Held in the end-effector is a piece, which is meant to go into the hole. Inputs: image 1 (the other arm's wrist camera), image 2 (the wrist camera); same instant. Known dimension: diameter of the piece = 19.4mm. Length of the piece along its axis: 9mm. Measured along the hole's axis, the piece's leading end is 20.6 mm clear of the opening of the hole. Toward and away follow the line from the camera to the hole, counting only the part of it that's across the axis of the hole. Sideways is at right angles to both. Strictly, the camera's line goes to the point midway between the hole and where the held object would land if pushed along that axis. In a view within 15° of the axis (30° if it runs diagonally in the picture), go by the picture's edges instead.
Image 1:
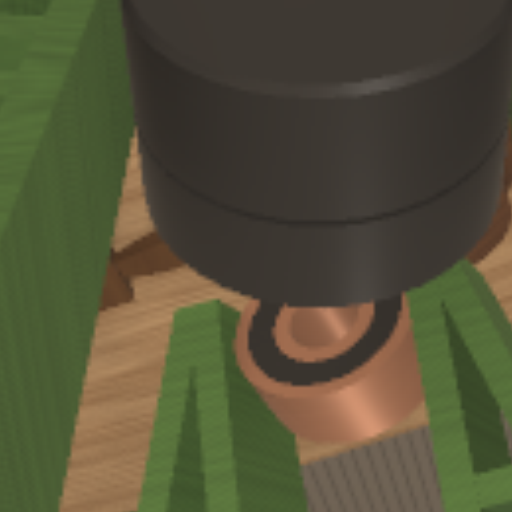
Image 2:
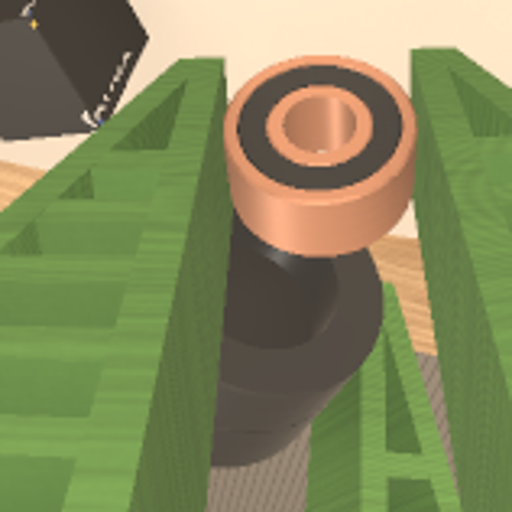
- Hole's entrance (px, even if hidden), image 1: (322, 175)
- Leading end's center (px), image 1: (323, 318)
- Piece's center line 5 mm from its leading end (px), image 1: (341, 346)
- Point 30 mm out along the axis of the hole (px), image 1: (323, 372)
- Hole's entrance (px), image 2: (261, 276)
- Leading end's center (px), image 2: (321, 179)
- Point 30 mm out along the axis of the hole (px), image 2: (354, 123)
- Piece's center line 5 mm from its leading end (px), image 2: (320, 150)
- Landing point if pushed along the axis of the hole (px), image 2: (261, 277)
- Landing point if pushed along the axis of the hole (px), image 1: (322, 176)

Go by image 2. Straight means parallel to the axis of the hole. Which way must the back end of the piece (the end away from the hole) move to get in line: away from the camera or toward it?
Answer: Away from the camera

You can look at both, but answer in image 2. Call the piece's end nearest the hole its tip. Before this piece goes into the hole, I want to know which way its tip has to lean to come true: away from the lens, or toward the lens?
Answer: Toward the lens
